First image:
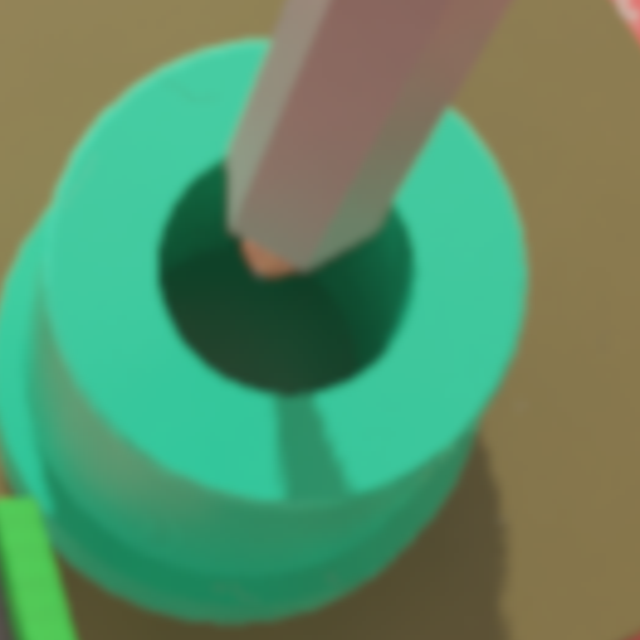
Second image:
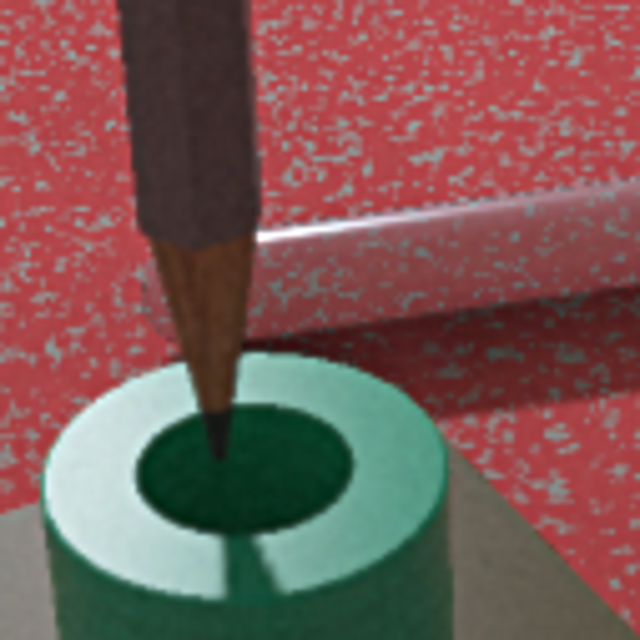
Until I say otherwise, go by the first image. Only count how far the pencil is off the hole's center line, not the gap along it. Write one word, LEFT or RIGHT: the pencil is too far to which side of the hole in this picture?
LEFT
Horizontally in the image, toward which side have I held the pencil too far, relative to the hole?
The left.
